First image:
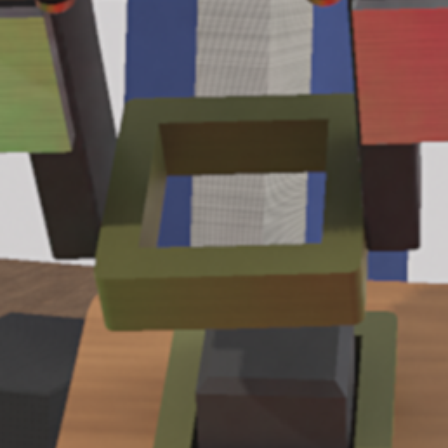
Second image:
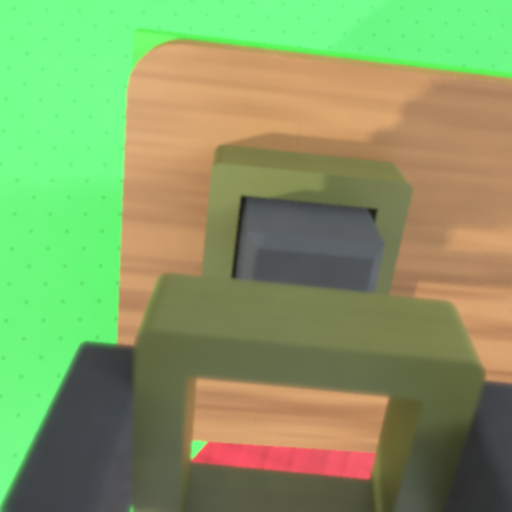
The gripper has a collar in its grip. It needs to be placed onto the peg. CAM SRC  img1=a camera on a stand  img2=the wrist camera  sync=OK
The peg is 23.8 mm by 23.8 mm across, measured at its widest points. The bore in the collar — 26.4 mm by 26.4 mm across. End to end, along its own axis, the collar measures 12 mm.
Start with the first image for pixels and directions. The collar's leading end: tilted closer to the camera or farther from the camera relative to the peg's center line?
Farther
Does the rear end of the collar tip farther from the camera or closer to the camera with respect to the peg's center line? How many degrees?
Closer, 2.0 degrees
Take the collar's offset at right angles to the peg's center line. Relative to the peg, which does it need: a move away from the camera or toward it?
away
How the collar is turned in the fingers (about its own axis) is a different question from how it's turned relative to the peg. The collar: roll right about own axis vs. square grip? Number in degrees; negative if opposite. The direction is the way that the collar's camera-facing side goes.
0.0
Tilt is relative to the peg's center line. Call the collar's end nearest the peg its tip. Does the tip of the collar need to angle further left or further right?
Further left
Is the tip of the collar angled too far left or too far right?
Too far right
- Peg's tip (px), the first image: (277, 331)
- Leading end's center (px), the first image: (244, 234)
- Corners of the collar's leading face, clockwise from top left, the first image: (134, 151), (371, 145), (365, 326), (103, 333)
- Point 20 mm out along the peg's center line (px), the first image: (275, 242)
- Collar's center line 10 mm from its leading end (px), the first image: (238, 188)
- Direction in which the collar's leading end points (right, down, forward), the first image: [0.00, 0.77, 0.64]
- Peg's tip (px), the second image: (307, 304)
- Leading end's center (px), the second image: (290, 401)
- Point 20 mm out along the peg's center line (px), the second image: (322, 382)
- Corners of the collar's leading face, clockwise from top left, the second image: (156, 269), (459, 300), (401, 510), (149, 486)
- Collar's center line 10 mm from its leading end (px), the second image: (291, 462)
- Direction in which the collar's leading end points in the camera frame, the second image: [0.03, -0.39, 0.92]
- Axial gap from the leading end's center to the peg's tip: 23 mm
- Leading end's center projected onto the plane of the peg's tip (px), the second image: (280, 308)
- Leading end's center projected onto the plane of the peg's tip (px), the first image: (248, 337)
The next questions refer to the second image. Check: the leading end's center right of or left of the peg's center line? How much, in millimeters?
Left, 5 mm
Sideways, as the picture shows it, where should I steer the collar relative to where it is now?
Further right
